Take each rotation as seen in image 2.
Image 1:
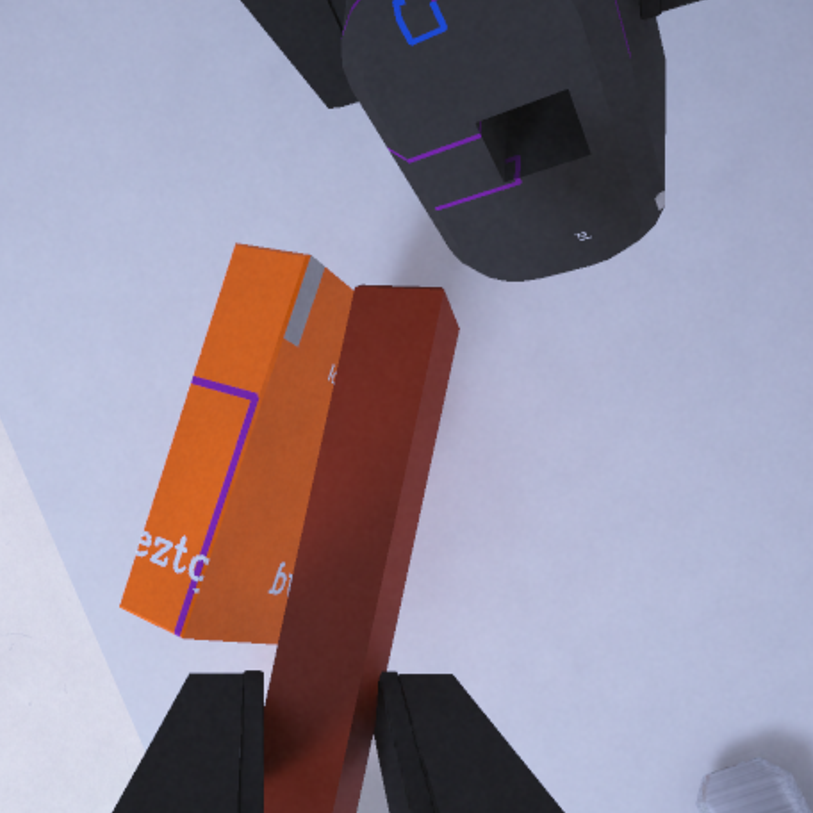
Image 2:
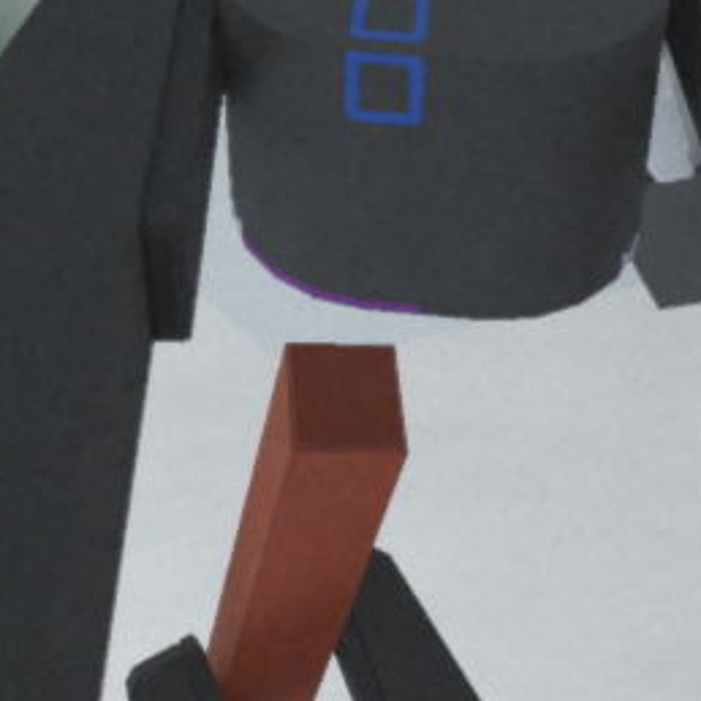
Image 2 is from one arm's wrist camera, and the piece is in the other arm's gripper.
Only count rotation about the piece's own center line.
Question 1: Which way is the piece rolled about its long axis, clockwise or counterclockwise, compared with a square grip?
clockwise
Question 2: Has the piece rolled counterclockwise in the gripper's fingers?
no
